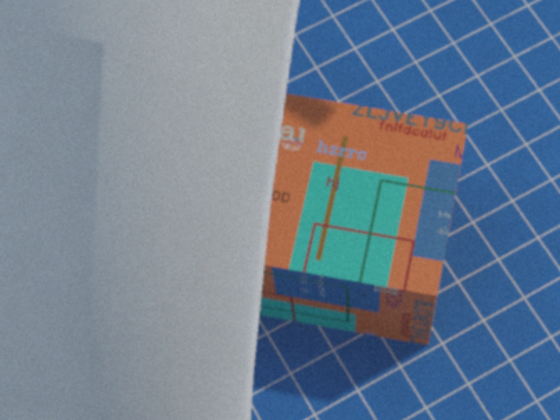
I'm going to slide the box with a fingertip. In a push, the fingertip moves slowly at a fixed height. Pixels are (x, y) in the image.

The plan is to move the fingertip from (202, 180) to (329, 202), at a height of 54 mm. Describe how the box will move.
It slides along with almost no turn.
